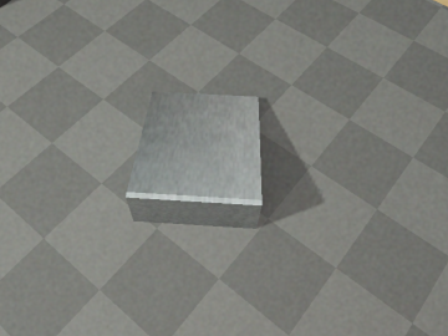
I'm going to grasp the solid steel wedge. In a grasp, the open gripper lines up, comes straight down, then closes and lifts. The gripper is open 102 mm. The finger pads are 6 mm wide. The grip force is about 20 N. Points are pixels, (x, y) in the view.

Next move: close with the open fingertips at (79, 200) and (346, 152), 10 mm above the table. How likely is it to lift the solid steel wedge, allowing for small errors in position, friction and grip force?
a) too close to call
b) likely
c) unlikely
b
